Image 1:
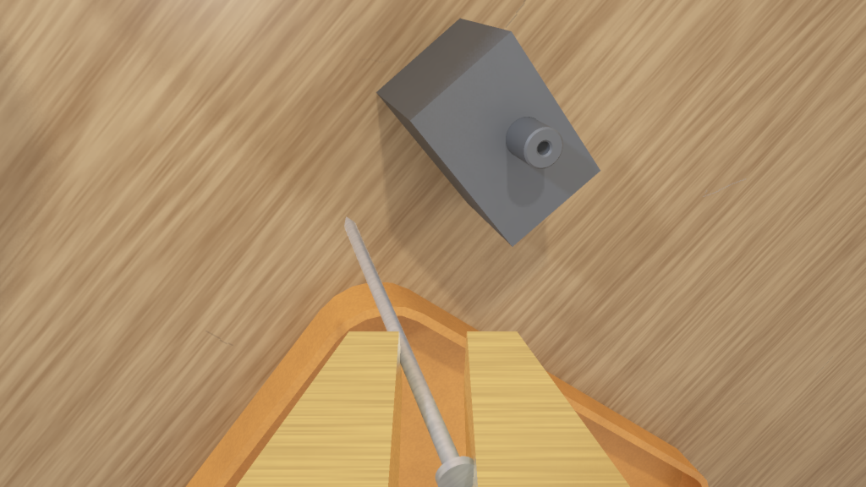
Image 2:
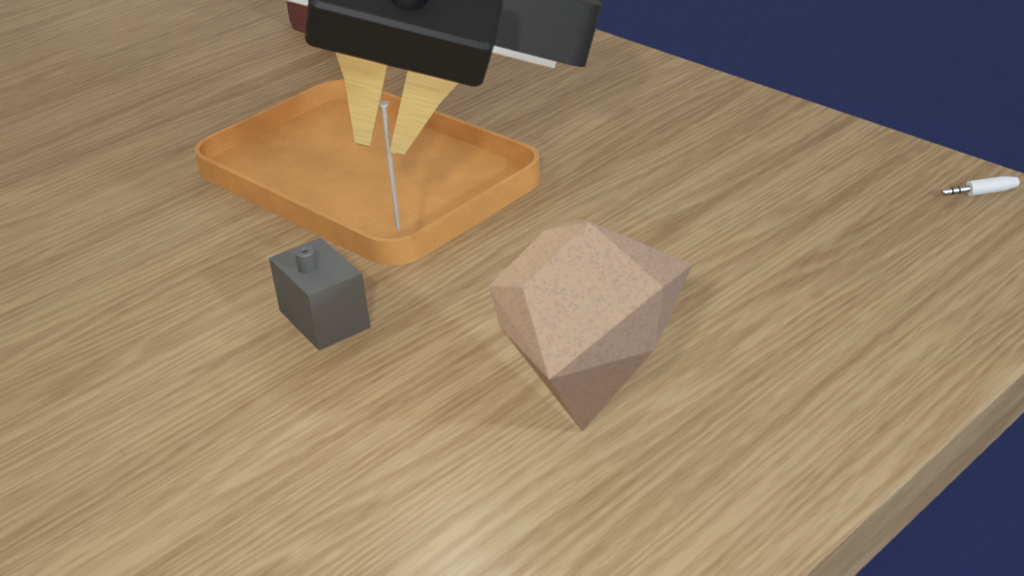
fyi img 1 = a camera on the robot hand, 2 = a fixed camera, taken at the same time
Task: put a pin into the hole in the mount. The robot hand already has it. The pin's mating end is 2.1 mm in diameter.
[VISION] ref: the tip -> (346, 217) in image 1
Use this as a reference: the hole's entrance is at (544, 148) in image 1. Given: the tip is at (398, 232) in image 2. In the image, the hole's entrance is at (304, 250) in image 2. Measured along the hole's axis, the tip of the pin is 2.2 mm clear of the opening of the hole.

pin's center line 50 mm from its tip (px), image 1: (432, 417)
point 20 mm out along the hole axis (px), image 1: (599, 180)
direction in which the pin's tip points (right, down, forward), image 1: [-0.31, -0.49, 0.81]
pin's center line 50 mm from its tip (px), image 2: (385, 123)
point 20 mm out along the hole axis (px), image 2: (297, 210)
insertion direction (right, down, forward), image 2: [0.06, 0.82, 0.57]
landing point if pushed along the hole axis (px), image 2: (399, 237)
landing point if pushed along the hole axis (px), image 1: (344, 213)

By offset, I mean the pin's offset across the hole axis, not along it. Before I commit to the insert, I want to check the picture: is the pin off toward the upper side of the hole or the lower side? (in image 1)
It's off toward the lower side in the picture.

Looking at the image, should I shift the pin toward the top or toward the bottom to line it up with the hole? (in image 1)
Shift it toward the top of the image.

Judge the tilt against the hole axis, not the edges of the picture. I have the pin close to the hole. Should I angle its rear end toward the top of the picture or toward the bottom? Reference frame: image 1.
Top

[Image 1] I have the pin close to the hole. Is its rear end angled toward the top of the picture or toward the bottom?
Bottom
